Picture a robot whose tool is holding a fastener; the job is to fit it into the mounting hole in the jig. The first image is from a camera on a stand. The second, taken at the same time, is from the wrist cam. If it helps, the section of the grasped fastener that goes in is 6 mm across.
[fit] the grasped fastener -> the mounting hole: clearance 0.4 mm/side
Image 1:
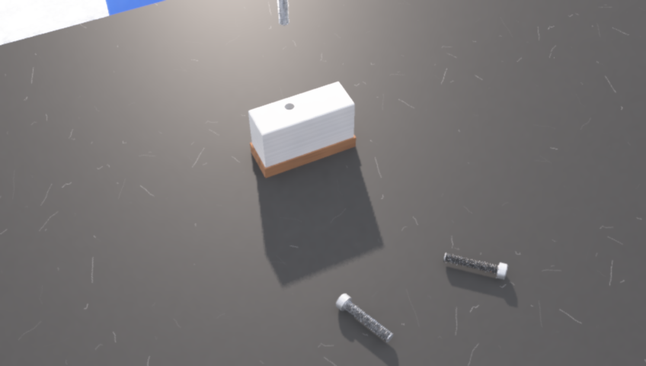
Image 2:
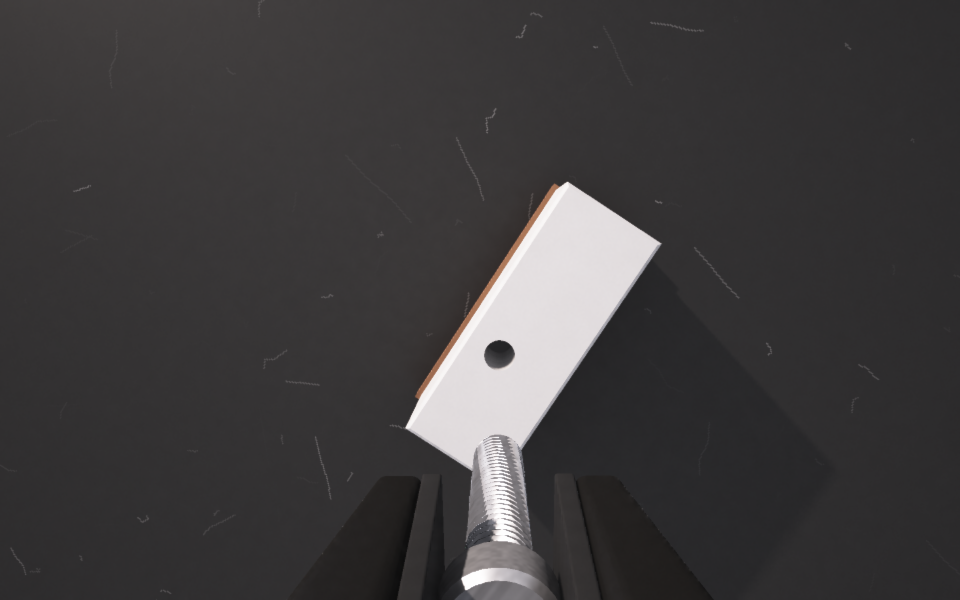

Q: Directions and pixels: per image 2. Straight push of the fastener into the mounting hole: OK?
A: Yes. It's lined up and straight, so guide it straight in.
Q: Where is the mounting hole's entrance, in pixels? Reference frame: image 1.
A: (289, 106)
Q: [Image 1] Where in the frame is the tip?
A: (284, 22)
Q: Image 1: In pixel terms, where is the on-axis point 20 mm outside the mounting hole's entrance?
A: (288, 83)
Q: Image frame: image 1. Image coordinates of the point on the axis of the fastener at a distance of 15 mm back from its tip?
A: (282, 1)
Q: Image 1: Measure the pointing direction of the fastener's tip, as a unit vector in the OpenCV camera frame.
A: [0.01, 0.64, 0.77]
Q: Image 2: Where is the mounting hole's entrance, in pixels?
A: (499, 355)
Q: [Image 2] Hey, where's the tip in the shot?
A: (498, 456)
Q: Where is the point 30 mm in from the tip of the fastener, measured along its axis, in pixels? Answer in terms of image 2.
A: (498, 585)
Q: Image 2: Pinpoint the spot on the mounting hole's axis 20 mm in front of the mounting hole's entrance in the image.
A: (499, 374)
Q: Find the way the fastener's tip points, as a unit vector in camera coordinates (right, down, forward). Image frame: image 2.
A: [0.02, -0.11, 0.99]
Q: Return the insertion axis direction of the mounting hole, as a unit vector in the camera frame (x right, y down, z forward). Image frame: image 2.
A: [0.03, -0.10, 0.99]
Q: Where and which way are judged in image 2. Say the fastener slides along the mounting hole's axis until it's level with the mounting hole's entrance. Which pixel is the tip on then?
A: (499, 356)
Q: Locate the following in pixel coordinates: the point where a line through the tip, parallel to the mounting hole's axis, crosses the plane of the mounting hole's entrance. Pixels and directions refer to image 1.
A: (289, 106)
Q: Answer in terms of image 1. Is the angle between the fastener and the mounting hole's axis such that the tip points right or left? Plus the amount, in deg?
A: 0 deg
